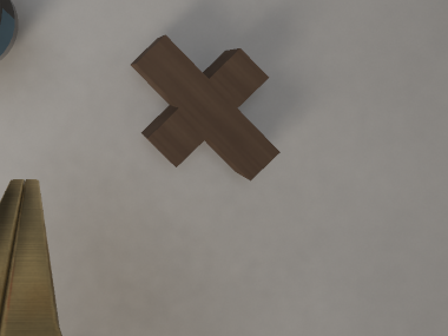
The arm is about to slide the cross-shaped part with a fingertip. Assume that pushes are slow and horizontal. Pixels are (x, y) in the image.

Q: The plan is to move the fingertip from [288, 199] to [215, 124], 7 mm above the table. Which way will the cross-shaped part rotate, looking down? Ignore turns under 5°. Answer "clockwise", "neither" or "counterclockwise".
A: neither
